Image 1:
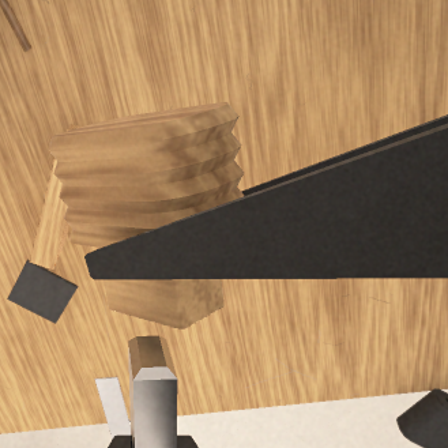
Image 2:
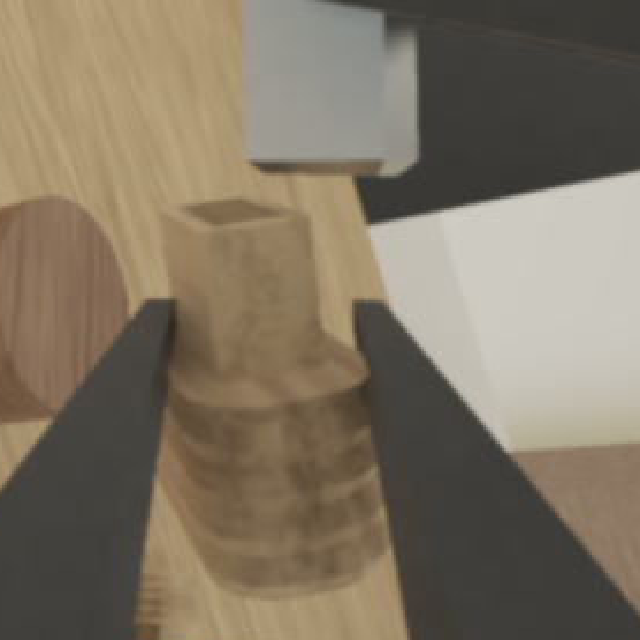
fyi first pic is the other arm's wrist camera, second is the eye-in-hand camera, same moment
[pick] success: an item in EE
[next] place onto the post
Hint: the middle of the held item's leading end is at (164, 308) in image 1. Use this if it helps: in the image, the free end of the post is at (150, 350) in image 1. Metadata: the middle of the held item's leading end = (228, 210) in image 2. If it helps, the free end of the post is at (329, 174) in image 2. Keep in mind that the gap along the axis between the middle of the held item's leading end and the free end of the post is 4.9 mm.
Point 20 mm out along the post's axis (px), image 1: (149, 263)
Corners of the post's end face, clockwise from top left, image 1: (136, 336), (159, 335), (167, 366), (141, 367)
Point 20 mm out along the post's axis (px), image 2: (331, 328)
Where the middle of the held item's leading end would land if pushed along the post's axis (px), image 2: (227, 174)
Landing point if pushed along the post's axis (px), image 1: (164, 327)
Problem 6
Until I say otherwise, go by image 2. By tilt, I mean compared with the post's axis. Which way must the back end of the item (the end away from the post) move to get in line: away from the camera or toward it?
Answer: Toward it
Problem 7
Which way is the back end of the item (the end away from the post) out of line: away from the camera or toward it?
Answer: Away from the camera
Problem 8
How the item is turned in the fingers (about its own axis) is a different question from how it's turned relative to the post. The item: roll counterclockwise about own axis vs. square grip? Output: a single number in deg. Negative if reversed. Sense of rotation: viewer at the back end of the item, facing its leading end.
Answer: -18
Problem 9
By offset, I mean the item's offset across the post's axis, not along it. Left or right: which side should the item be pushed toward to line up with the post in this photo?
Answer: right
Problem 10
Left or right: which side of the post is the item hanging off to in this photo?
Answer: left
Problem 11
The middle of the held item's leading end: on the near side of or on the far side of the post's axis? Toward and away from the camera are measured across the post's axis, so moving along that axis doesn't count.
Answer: Far side
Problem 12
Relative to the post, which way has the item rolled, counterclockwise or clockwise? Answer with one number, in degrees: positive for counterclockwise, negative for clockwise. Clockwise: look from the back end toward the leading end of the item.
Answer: +39
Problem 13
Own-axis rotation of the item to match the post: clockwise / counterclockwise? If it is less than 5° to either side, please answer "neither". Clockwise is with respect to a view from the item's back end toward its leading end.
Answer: Clockwise
